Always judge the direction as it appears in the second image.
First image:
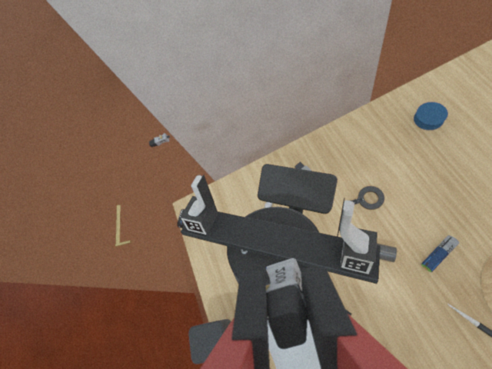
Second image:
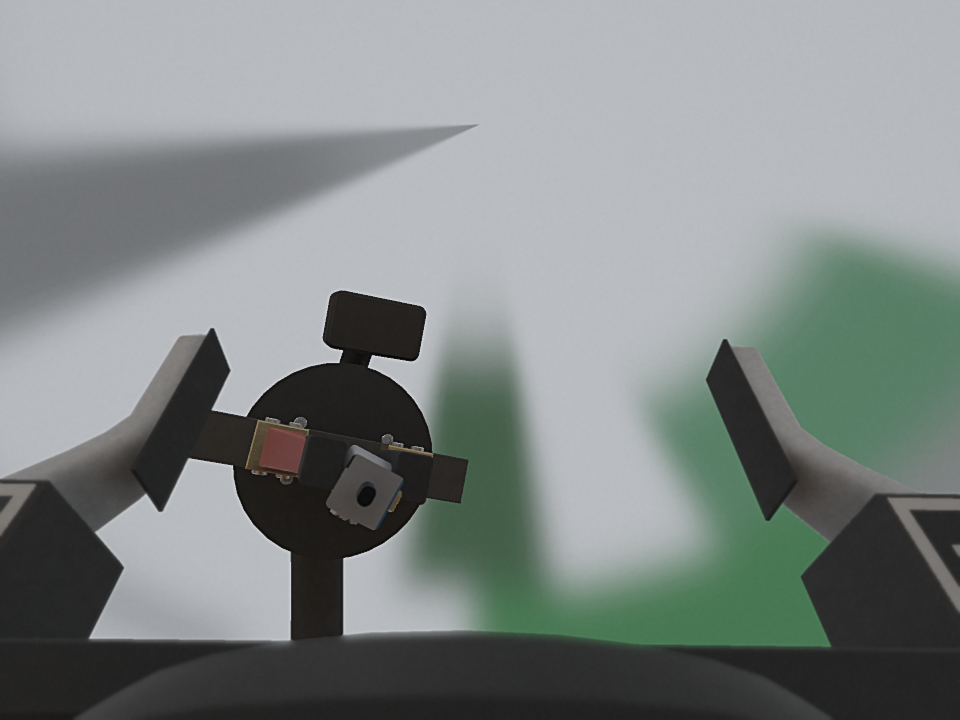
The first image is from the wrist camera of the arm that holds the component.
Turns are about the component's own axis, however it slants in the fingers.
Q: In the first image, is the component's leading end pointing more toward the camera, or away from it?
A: away

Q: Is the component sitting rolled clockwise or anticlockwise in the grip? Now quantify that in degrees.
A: clockwise, 17.1 degrees
